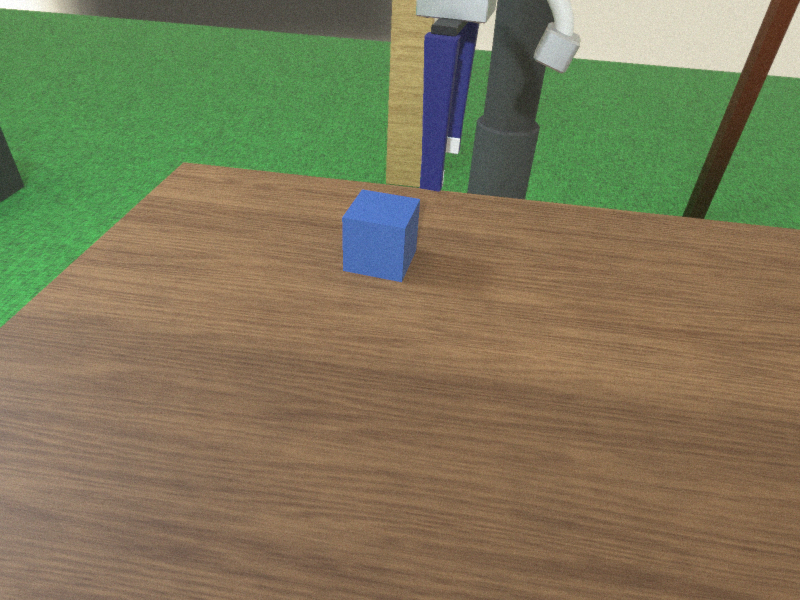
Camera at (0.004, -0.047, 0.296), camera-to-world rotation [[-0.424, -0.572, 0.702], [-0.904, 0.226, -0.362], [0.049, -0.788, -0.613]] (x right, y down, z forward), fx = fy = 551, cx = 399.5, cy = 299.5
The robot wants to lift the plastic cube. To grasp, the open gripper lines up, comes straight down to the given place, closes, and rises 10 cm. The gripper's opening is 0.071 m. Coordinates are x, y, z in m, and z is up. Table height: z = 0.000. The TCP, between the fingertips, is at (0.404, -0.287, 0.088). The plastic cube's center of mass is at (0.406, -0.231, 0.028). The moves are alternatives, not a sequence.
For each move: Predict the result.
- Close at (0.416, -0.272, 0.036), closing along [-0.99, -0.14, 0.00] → It slips out as the fingers close.
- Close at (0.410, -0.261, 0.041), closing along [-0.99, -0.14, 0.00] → It slips out as the fingers close.
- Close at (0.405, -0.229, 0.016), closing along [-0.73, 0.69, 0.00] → It's held firmly, and lifts cleanly.
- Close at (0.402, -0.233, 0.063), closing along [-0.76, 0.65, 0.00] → The fingers miss it, and close on air.
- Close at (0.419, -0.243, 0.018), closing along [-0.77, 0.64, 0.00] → A finger hits the plastic cube on the way in.
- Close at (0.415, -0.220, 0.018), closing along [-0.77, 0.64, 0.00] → It's held firmly, and lifts cleanly.
